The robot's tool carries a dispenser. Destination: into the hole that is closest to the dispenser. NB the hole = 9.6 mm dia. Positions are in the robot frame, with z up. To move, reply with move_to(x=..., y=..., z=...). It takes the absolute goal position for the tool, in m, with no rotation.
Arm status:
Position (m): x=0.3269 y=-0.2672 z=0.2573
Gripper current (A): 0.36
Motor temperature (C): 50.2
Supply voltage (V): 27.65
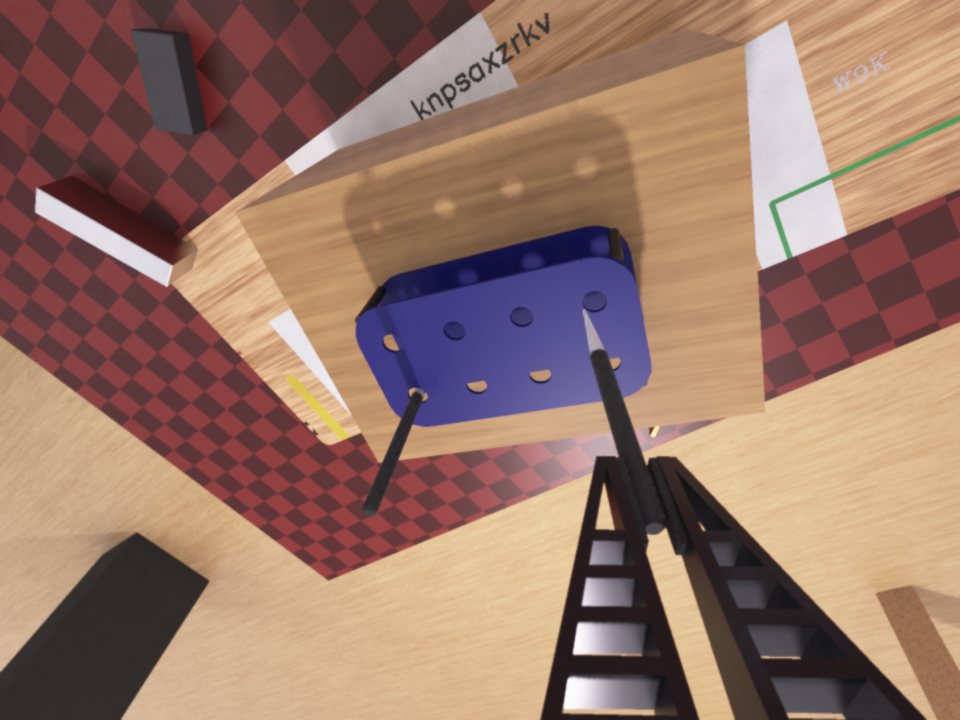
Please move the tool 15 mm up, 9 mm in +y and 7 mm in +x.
move_to(x=0.3339, y=-0.2582, z=0.2723)
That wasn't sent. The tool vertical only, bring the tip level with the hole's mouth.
move_to(x=0.3269, y=-0.2672, z=0.2459)
